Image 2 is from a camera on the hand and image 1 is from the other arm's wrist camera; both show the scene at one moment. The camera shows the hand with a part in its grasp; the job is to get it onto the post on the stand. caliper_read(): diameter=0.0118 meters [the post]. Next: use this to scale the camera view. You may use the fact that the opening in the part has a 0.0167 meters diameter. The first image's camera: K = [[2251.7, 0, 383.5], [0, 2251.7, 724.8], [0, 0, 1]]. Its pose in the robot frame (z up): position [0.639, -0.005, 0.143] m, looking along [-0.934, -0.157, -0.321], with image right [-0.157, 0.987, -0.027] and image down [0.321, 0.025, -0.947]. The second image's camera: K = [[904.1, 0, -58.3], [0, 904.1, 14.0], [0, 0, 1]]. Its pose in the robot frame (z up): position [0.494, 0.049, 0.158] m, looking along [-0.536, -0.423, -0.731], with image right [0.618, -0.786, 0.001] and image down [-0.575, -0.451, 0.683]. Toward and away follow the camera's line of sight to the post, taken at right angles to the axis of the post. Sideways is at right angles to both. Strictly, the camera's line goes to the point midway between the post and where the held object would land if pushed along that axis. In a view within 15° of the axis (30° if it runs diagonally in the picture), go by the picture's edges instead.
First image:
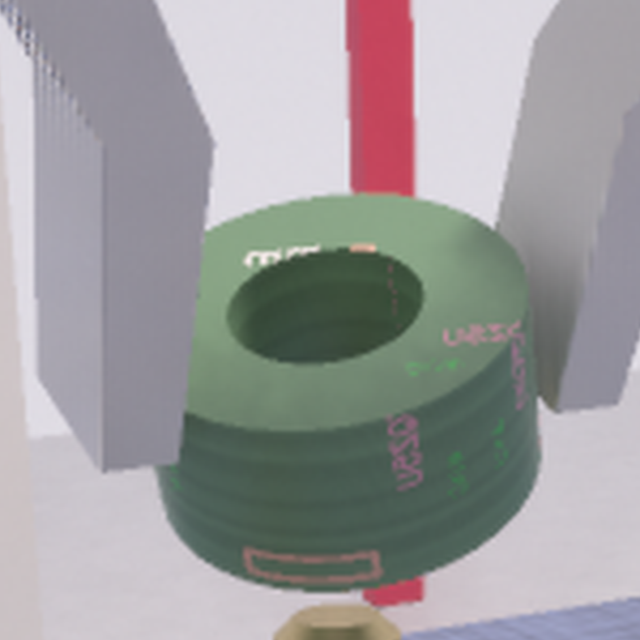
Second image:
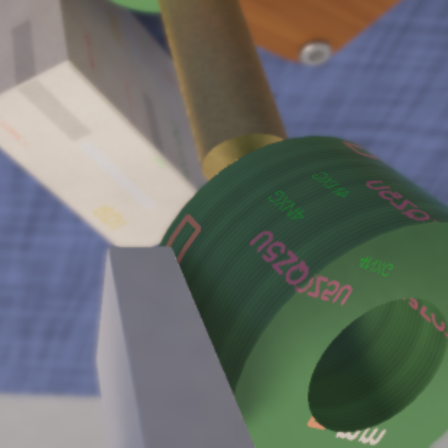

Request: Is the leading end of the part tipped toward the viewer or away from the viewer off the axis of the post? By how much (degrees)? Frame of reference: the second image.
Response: Away, 13°

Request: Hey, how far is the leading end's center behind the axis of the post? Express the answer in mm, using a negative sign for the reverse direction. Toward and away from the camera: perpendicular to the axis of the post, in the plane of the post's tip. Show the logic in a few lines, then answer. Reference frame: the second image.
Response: The second image: leading end at (272, 262), post at (251, 174)
The first image: leading end at (350, 467), post at (336, 615)
Let g be the gap along the axis, d the offset away from the second image's camera, and s the offset to the right in the second image
s ≈ -0.6 mm
In the second image it looks 10.4 mm out along the axis: 0.82 g + 0.57 d = 10.4
In the first image it looks 1.7 mm across the axis (right is positive): -0.77 d - 0.64 s = 1.7
Solving: g = 13.9 mm, d = -1.7 mm
So: -1.7

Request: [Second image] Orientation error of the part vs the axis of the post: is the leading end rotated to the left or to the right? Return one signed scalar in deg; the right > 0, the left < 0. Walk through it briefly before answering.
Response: Leading end at (272, 262)
10 mm back along its center line: (330, 318)
If it were straight, that would be at (297, 343)
The difference has a component of 38.6 px to the right
At about 9.65 px/mm, that's 38.6 / 9.65 = 4.0 mm
Its rear end leans asin(4.0 / 10) = 24° that way, so its leading end points to the left
So: -24

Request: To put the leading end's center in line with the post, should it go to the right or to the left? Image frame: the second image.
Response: Right
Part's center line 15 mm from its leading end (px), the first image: (328, 328)
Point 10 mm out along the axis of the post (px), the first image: (333, 508)
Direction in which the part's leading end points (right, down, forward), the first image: [0.11, 0.70, 0.70]
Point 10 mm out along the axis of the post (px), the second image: (271, 240)
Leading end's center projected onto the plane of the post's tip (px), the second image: (243, 167)
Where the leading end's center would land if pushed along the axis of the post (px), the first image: (355, 616)
